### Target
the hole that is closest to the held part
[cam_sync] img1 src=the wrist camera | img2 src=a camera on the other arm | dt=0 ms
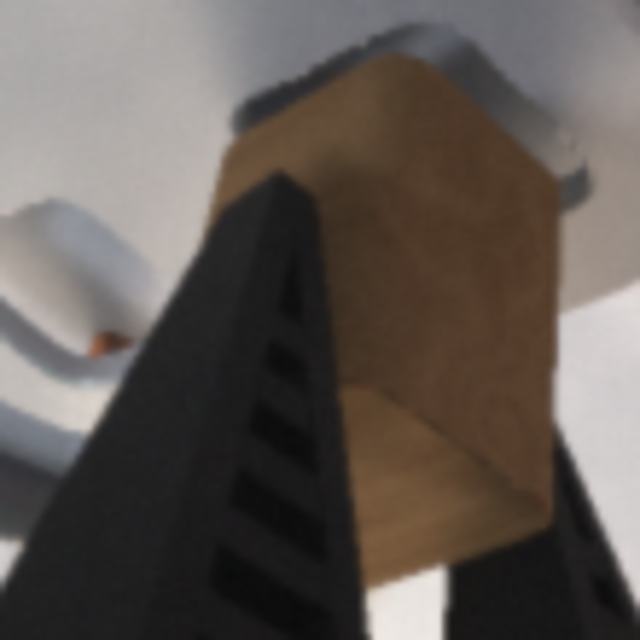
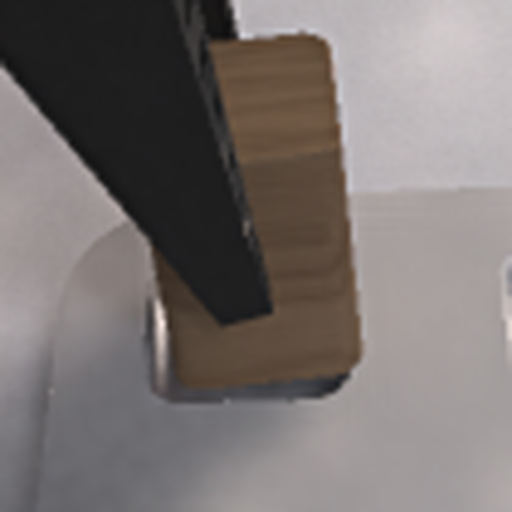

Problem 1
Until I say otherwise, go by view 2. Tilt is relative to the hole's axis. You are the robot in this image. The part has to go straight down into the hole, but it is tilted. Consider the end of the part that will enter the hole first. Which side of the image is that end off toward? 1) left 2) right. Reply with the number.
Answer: 2
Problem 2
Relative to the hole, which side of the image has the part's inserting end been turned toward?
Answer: Right
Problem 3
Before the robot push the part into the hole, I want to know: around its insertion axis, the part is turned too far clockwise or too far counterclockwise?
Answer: Too far counterclockwise
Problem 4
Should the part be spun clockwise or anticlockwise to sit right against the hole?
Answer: clockwise
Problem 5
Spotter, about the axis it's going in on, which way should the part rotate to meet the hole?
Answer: Clockwise
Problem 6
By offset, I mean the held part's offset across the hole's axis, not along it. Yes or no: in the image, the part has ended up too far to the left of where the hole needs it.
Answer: No
